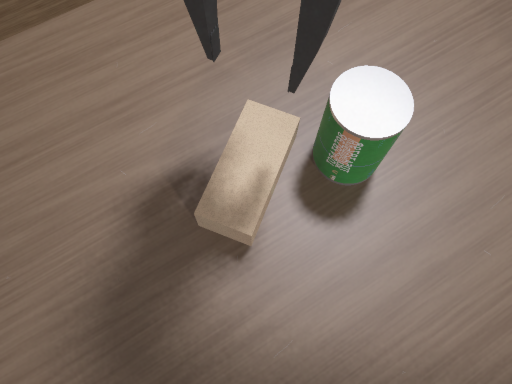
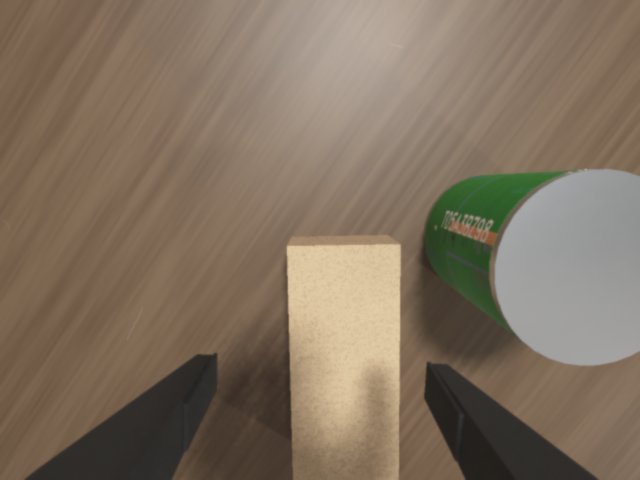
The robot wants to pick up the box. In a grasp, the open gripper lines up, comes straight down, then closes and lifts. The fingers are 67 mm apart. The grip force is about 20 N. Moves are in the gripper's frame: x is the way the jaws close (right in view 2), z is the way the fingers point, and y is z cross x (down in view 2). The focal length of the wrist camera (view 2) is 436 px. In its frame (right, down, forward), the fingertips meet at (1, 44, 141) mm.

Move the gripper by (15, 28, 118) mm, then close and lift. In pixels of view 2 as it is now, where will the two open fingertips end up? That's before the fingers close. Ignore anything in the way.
(287, 333) and (398, 338)

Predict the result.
It's held firmly, and lifts cleanly.

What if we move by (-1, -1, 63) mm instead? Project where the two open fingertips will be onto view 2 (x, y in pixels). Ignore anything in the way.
(247, 311) and (390, 317)

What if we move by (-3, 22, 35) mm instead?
(228, 386) and (393, 393)
